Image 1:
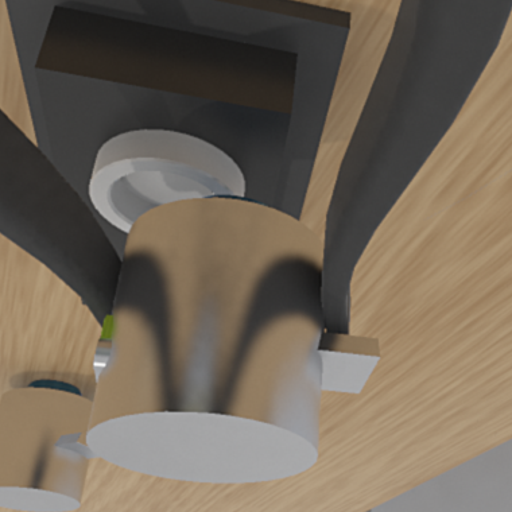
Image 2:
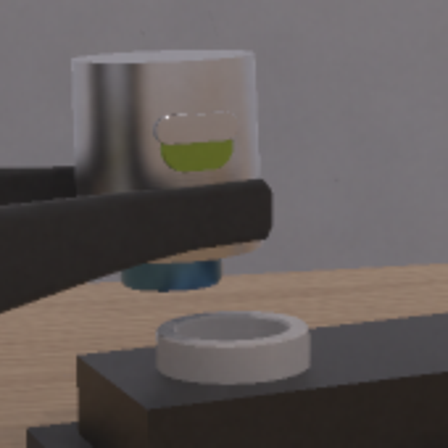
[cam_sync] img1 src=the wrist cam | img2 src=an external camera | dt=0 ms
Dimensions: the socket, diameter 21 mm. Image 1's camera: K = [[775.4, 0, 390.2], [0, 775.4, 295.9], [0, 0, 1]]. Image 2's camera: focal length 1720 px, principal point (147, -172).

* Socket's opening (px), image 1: (166, 206)
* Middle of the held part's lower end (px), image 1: (233, 225)
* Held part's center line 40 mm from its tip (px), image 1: (207, 431)
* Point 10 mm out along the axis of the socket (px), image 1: (158, 249)
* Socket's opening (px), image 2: (232, 326)
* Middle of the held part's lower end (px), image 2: (171, 282)
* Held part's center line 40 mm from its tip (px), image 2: (163, 73)
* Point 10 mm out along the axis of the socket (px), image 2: (230, 272)
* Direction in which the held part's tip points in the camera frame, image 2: [0.04, 1.00, -0.07]
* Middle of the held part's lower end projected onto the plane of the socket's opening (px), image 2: (172, 317)
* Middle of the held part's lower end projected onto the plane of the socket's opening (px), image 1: (237, 196)
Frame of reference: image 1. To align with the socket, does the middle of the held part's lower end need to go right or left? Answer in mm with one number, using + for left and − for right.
13
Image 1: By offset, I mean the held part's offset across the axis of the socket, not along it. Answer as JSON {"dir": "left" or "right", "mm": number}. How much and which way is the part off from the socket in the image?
{"dir": "right", "mm": 13}
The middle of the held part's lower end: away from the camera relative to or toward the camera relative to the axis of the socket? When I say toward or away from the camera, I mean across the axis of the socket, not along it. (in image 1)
Toward
